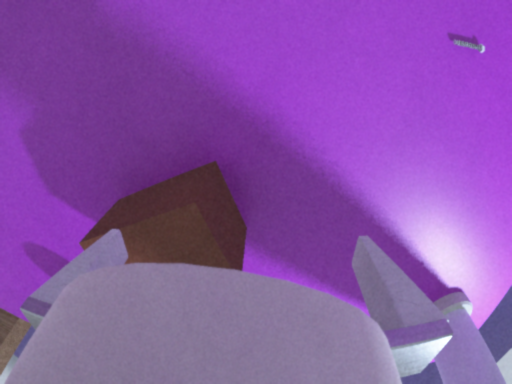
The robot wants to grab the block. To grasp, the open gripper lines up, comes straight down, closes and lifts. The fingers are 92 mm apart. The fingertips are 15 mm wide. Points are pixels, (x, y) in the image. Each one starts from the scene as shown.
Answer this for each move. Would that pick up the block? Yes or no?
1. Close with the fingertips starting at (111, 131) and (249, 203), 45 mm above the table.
No
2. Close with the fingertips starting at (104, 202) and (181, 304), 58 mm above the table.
Yes
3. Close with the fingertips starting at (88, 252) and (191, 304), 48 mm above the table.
No
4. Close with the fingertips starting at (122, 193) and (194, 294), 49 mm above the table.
Yes
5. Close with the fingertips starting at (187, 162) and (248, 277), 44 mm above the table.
Yes
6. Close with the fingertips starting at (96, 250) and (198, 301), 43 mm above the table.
No
